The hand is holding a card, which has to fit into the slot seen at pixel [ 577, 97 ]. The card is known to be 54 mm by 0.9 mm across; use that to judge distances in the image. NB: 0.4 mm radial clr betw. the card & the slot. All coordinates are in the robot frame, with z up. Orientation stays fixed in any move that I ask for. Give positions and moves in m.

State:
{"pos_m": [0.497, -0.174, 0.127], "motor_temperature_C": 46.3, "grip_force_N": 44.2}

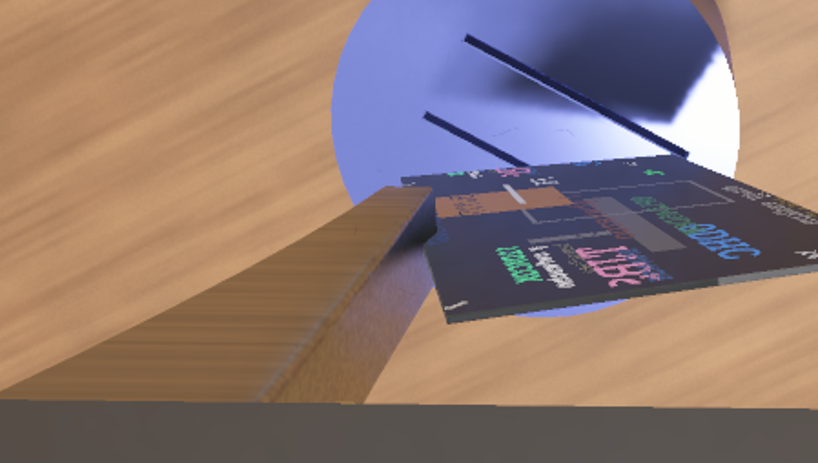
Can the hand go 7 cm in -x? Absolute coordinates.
[0.427, -0.174, 0.127]

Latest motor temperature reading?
46.3 C
